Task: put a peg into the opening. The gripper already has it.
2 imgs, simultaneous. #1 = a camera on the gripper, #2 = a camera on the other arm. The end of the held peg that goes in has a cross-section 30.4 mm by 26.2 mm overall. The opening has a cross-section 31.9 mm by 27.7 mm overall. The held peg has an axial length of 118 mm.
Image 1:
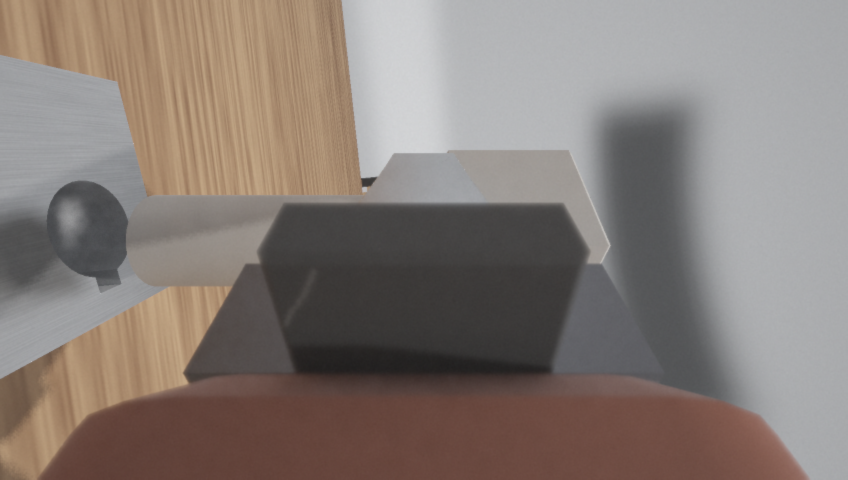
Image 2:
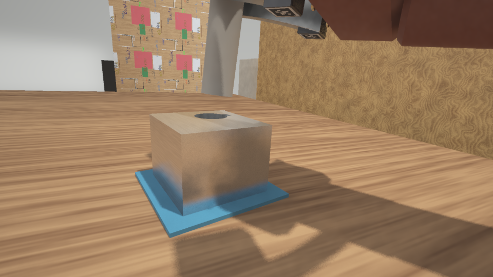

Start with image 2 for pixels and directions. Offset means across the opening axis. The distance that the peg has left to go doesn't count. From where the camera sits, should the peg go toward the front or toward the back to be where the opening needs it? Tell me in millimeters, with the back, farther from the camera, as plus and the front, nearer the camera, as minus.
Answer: -2 mm

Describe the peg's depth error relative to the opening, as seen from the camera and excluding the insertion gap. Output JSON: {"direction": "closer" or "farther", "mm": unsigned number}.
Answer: {"direction": "farther", "mm": 2}

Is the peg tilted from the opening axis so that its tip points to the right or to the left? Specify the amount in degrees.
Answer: left, 5°

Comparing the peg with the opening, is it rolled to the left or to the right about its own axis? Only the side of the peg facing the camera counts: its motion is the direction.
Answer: right

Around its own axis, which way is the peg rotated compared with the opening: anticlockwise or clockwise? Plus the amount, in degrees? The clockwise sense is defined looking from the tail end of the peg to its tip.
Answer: anticlockwise, 35°

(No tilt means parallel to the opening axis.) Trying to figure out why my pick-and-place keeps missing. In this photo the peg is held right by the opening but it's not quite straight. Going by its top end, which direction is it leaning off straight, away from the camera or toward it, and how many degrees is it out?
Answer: Away from the camera, 2°

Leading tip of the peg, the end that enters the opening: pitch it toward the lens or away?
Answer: Away

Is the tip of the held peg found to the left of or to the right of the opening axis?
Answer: right

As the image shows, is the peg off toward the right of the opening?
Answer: Yes
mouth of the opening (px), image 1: (93, 229)
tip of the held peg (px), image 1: (159, 240)
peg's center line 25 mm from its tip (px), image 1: (246, 240)
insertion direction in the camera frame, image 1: [-0.99, 0.10, 0.01]
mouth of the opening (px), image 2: (210, 116)
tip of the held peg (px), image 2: (216, 94)
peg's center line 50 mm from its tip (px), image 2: (223, 31)
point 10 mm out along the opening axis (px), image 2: (210, 104)
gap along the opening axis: 18 mm
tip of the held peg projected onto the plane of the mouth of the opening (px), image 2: (216, 115)
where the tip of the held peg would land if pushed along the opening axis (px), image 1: (98, 247)

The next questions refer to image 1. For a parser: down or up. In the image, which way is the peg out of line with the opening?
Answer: down

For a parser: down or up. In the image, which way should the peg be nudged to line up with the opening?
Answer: up
